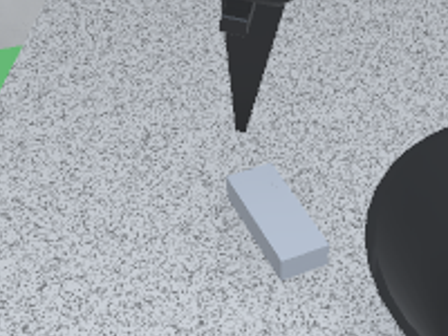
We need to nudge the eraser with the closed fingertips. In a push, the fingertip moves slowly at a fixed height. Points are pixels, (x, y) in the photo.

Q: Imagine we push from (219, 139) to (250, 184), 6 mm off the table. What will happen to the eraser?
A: It slides along with almost no turn.
